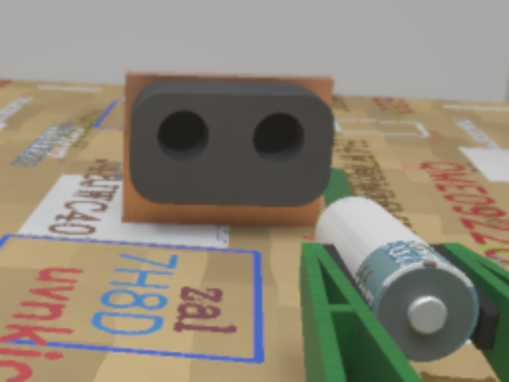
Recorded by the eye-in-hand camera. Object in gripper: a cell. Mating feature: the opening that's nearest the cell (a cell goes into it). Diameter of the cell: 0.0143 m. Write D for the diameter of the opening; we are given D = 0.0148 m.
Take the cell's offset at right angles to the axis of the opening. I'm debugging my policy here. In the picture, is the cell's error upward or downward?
Upward
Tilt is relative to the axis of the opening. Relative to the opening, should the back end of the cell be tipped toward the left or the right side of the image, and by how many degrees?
Toward the right side, 3 degrees
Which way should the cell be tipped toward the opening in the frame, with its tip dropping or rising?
rising
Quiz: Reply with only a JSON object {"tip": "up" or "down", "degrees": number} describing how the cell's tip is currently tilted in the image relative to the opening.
{"tip": "down", "degrees": 6}
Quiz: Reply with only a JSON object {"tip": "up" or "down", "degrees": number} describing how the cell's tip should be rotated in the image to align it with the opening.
{"tip": "up", "degrees": 6}
